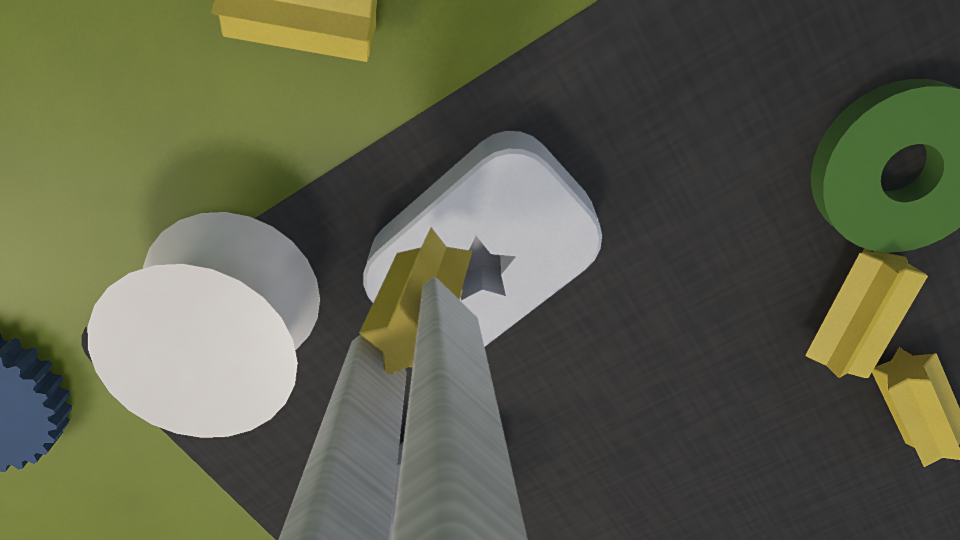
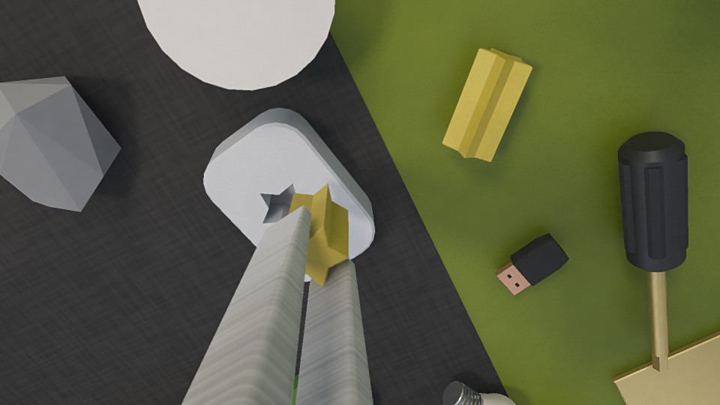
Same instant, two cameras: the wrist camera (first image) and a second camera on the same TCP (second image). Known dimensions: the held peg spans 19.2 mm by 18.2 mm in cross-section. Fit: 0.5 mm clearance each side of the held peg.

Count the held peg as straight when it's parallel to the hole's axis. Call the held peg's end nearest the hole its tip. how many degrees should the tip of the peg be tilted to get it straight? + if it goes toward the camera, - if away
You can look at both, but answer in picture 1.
-2°
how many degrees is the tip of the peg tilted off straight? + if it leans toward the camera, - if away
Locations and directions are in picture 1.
+2°
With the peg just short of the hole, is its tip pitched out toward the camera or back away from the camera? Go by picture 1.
Out toward the camera
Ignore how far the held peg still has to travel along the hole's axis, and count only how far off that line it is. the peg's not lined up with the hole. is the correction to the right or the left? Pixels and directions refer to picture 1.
to the right
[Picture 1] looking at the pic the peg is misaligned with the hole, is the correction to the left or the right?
to the right
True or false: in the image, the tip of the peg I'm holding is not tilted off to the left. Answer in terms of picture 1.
True
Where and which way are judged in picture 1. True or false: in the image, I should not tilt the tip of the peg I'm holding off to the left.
False
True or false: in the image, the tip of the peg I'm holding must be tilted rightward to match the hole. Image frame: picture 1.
False
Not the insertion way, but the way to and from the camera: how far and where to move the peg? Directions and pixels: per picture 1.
11 mm farther from the camera
